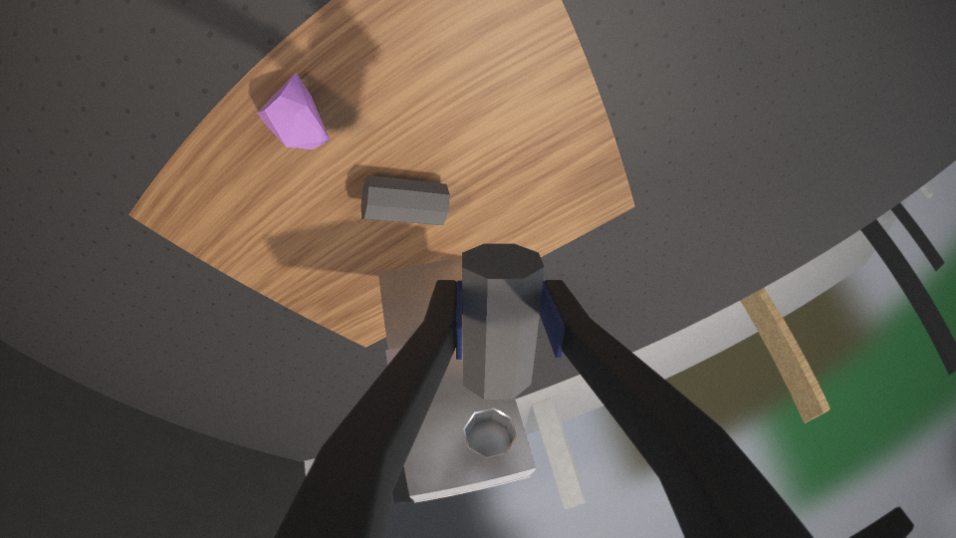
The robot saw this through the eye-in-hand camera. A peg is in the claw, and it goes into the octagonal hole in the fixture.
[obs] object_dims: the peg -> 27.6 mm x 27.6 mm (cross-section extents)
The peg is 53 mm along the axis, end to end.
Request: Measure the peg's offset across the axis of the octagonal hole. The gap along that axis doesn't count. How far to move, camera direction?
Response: 2 mm toward the camera.

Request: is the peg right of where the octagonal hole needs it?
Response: no

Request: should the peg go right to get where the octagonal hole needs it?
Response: yes

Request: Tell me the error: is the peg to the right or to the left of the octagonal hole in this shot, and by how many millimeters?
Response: To the left, 2 millimeters

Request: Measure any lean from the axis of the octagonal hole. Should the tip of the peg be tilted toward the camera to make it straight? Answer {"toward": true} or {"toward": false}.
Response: {"toward": false}

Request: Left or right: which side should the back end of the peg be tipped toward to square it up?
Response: Right

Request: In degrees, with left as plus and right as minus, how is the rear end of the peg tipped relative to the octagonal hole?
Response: +4.7°

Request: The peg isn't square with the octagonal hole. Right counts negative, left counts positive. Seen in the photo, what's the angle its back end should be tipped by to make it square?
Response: -4.7°
